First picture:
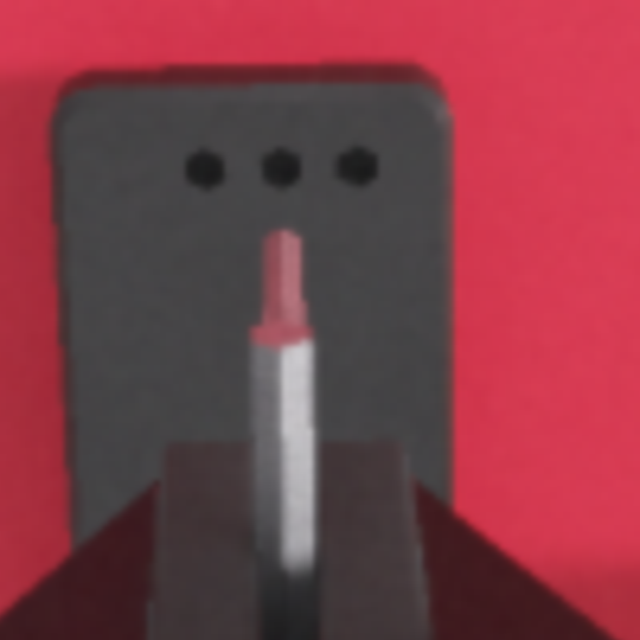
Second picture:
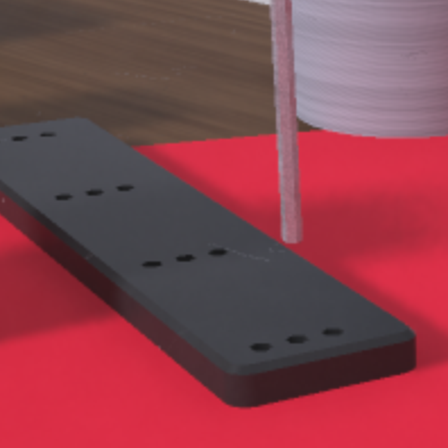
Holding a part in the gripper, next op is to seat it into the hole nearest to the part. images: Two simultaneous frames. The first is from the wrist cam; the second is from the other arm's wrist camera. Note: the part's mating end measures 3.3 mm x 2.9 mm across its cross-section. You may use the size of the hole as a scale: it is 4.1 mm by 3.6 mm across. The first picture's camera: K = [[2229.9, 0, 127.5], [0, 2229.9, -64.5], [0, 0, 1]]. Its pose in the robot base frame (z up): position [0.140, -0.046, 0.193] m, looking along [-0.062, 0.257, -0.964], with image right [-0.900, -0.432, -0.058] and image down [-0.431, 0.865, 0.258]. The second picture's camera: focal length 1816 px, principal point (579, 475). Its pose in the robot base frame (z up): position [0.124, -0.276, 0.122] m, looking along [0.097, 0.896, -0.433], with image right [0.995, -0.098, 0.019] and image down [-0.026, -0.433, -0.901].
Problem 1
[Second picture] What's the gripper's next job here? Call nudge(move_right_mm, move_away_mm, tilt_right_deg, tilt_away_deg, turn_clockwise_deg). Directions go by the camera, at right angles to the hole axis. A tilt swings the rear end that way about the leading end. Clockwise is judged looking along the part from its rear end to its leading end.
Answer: nudge(0.0, -0.1, 0, 0, 0)
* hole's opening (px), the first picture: (281, 168)
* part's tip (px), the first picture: (282, 246)
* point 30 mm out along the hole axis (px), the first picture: (284, 311)
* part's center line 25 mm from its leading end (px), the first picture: (284, 386)
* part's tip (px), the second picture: (292, 241)
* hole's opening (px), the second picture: (297, 339)
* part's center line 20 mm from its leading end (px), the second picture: (286, 122)
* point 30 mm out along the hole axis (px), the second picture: (288, 167)
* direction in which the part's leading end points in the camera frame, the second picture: [-0.02, 0.90, 0.43]
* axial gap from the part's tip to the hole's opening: 17 mm
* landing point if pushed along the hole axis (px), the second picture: (297, 339)
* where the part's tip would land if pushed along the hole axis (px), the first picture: (280, 169)
